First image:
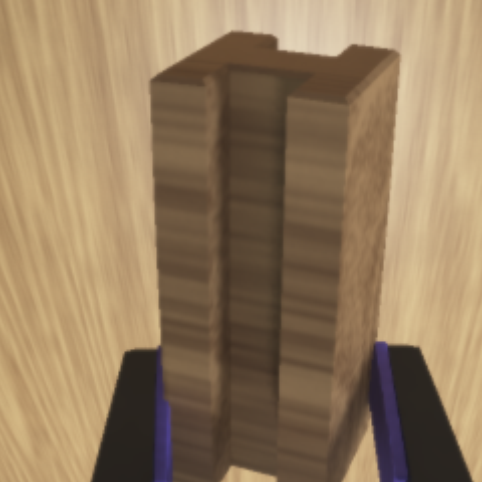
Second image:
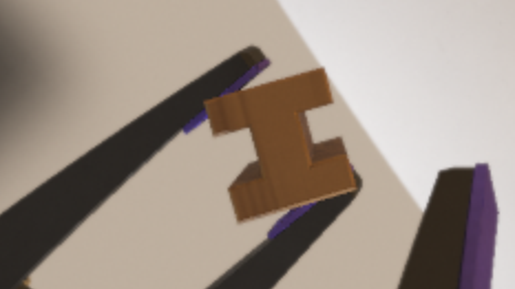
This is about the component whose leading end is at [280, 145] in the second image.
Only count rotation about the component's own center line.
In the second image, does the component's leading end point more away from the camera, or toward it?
Toward
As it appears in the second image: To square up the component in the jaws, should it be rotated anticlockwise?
Yes
